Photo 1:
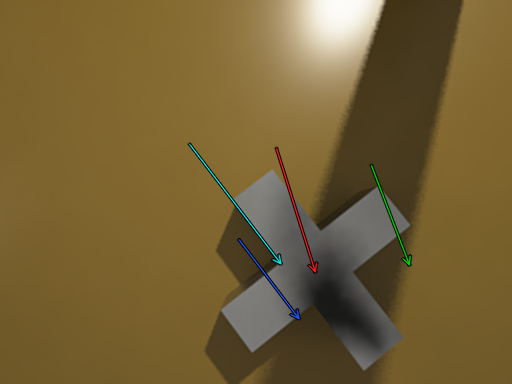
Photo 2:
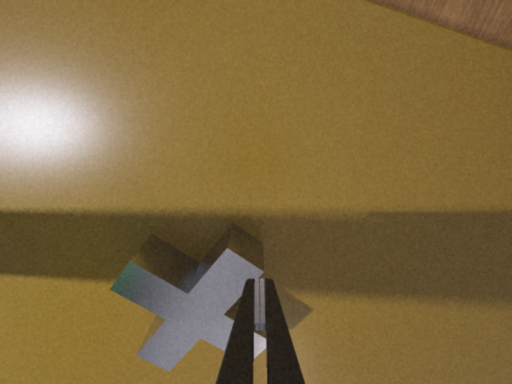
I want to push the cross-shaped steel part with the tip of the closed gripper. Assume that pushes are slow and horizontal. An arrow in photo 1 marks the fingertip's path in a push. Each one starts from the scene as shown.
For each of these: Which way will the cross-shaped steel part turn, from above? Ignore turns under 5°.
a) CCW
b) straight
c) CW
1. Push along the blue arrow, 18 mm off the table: a
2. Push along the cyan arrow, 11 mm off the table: a
